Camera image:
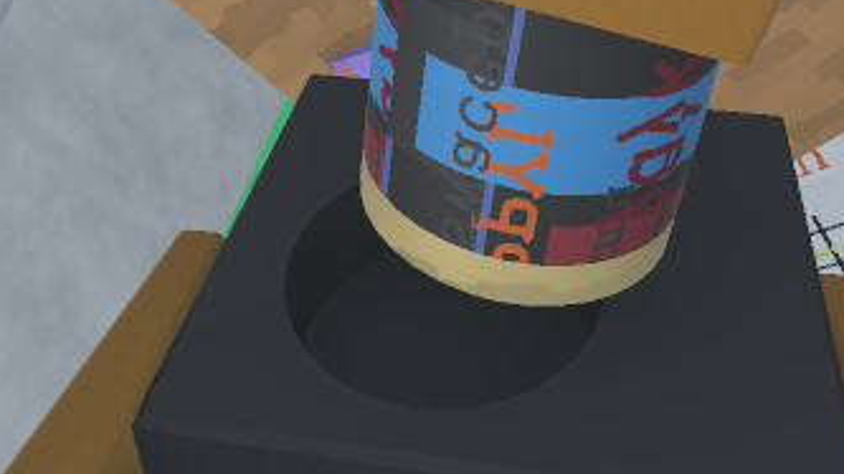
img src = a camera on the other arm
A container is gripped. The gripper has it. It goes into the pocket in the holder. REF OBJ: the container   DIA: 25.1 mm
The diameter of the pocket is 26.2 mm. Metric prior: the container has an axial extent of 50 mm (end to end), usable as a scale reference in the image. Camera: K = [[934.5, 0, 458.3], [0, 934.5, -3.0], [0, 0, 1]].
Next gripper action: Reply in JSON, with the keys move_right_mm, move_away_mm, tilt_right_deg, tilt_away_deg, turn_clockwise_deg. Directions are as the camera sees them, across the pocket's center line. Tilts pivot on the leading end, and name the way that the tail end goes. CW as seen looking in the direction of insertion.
{"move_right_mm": -5.4, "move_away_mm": -2.6, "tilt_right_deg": -7, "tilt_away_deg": -4, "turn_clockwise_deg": 0}
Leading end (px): (511, 209)
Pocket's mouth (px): (445, 268)
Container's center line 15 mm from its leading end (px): (541, 52)
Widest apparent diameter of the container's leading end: 259 px
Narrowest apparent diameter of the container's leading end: 164 px
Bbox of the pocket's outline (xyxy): [284, 164, 604, 409]
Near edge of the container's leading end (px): (516, 304)
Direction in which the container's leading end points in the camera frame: [-0.12, 0.89, 0.44]
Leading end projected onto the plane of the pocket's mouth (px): (510, 245)
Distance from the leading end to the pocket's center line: 0.0060 m
